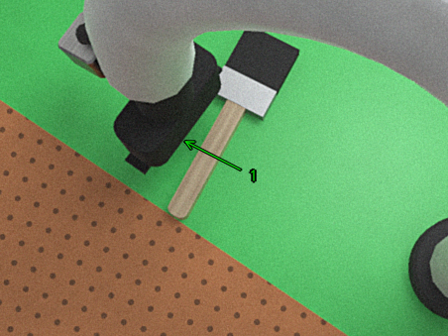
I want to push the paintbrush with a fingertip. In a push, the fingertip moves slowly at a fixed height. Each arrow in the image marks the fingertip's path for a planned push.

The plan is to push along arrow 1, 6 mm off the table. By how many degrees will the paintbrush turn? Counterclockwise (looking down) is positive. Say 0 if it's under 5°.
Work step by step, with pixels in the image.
The push goes from (240, 169) to (185, 141).
In the image, it goes mostly left.
The center of mass is at (236, 105).
The push's line passes below the center of mass.
Pushing left, below the center of mass, turns it clockwise.
Answer: -23
